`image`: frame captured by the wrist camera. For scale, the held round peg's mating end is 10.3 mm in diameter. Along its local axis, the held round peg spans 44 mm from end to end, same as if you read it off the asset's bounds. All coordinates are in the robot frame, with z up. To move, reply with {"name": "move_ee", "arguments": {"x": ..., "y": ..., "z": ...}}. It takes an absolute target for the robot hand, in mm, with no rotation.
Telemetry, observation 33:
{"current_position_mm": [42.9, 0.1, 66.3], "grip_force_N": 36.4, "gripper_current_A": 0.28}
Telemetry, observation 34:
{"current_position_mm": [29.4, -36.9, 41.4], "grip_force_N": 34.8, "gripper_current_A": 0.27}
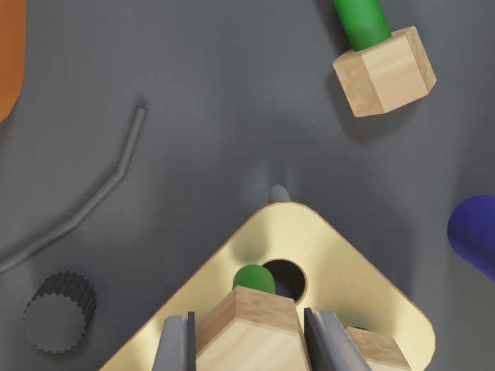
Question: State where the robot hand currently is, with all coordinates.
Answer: [29.4, -36.9, 41.4]

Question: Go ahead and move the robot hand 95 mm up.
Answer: {"name": "move_ee", "arguments": {"x": 29.4, "y": -36.9, "z": 136.4}}

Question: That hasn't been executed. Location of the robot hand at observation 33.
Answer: [42.9, 0.1, 66.3]
